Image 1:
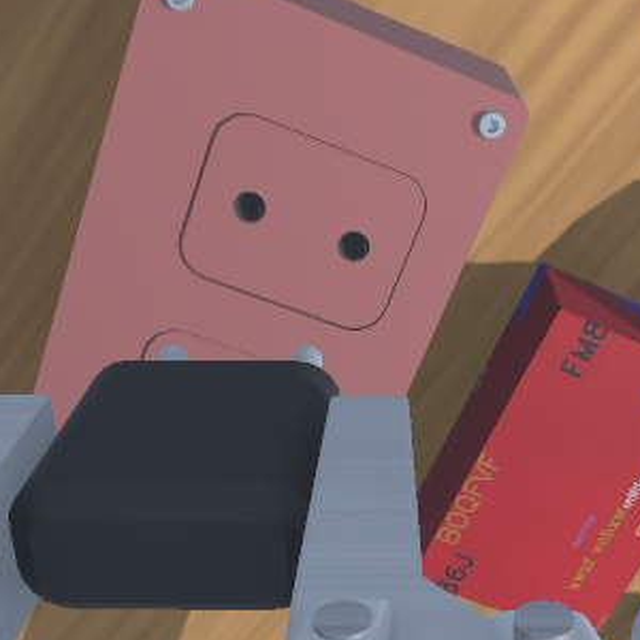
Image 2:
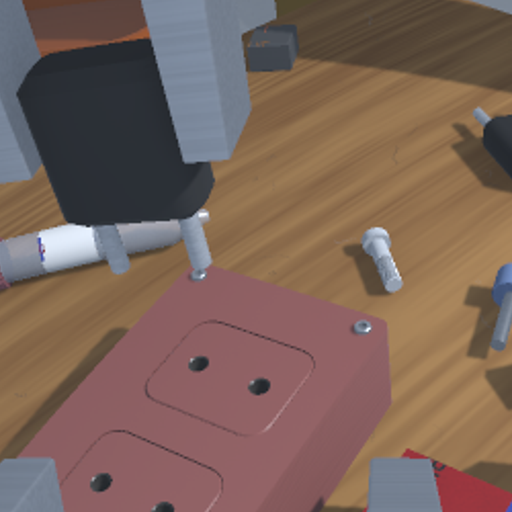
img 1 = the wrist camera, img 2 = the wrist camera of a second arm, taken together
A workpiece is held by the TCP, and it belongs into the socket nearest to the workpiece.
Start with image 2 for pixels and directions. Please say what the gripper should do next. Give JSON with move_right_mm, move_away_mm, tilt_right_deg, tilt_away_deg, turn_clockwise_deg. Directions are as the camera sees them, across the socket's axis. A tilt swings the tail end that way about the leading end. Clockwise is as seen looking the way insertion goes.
{"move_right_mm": 8.3, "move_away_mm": 2.7, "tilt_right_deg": 2, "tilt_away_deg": -2, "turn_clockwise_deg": 22}
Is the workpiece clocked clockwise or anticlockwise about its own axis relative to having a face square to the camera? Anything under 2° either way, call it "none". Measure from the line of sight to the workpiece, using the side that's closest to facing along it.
clockwise
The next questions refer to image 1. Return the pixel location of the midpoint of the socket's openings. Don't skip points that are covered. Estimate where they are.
(301, 227)
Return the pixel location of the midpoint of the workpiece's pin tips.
(241, 357)
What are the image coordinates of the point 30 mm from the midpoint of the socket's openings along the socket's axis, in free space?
(289, 290)
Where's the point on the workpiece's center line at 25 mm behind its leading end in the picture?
(208, 440)
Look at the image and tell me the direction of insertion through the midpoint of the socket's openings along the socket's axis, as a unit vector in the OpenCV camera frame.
[-0.04, -0.47, 0.88]
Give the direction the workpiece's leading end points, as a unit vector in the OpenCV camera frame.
[0.00, -0.46, 0.89]
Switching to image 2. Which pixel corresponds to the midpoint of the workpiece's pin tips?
(161, 266)
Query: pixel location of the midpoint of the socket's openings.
(228, 374)
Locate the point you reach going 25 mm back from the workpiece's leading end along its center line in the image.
(129, 172)
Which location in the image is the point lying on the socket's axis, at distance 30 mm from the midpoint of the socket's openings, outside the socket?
(205, 286)
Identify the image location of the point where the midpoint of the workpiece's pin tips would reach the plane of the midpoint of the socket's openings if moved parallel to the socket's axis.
(199, 391)
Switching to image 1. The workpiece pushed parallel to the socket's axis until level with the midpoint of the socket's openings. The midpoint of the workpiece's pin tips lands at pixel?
(266, 260)
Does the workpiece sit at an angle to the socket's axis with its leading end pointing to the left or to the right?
right
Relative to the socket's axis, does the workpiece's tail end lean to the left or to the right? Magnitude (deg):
3° left
